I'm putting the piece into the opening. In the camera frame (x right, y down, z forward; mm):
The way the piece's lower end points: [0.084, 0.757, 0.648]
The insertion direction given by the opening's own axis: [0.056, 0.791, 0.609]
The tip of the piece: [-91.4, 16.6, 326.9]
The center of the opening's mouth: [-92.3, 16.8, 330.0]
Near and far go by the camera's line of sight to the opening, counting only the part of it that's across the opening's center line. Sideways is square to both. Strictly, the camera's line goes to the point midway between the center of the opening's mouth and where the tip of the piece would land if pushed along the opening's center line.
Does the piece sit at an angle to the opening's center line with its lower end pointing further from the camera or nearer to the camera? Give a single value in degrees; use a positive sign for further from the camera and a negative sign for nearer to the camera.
2
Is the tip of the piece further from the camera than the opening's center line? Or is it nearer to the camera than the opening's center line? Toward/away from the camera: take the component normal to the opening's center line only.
nearer
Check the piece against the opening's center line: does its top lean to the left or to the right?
left
